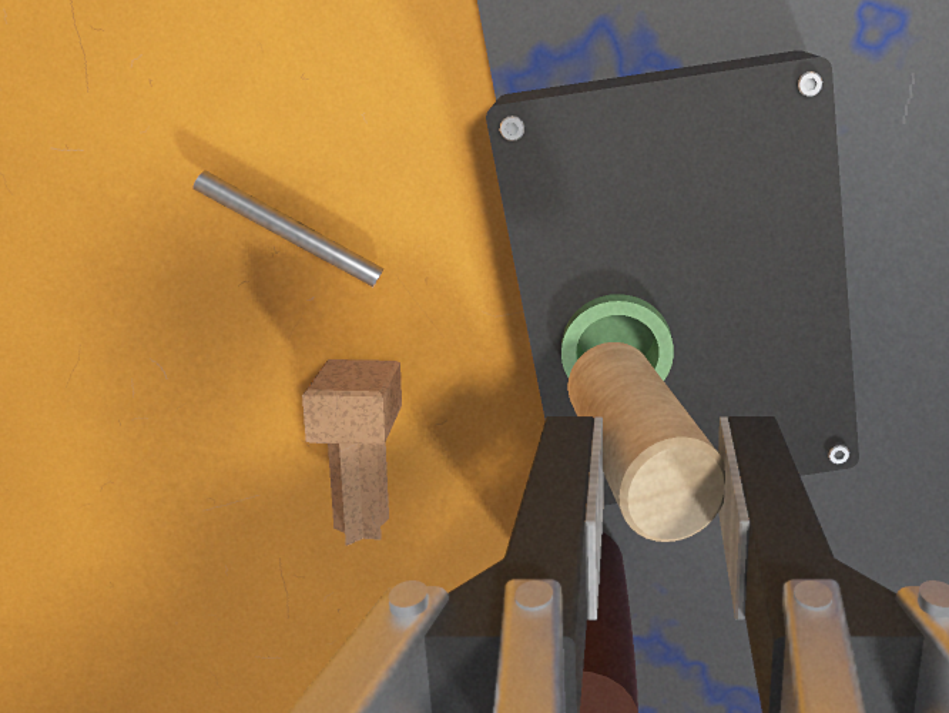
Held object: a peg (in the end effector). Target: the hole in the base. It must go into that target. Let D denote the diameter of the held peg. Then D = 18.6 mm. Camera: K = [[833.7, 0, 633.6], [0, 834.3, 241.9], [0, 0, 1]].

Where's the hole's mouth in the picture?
(617, 353)
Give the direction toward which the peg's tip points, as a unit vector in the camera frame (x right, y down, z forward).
[-0.25, -0.22, 0.94]
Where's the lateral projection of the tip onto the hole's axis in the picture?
(620, 392)
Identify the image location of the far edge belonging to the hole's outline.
(619, 391)
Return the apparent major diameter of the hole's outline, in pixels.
83 px
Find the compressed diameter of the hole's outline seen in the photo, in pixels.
76 px
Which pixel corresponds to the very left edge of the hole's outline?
(576, 355)
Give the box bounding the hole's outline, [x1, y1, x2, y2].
[575, 315, 659, 391]
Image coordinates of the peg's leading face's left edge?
(572, 386)
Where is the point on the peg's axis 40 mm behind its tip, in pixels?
(662, 469)
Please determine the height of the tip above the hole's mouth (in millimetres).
20.0 mm
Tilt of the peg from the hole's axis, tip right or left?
Left
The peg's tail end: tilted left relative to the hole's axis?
No
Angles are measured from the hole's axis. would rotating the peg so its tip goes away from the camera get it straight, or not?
no
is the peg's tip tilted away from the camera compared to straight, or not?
yes
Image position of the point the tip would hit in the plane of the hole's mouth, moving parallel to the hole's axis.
(607, 343)
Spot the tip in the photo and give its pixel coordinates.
(609, 381)
